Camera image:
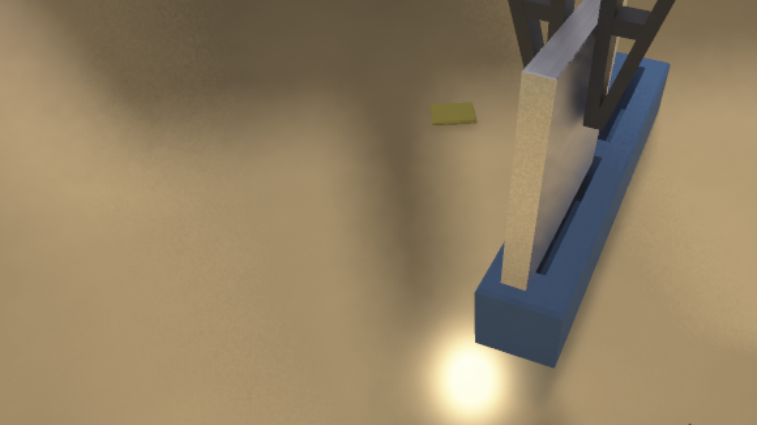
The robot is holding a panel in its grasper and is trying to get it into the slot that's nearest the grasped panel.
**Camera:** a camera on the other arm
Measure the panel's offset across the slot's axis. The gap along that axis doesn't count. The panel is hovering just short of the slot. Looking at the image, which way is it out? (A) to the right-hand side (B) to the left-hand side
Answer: B

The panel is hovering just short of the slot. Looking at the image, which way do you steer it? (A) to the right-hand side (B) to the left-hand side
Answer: A

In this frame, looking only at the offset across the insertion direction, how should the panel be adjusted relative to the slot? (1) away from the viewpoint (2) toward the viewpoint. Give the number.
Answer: 1

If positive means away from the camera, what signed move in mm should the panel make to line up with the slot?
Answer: +19.7 mm

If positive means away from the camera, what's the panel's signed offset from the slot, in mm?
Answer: -19.7 mm

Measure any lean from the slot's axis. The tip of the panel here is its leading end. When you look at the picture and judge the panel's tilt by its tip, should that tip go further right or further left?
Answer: The tip should go further right.

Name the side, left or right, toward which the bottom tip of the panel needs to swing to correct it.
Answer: right

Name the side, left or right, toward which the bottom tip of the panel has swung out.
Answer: left

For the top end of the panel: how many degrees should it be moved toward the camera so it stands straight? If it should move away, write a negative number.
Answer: +2°
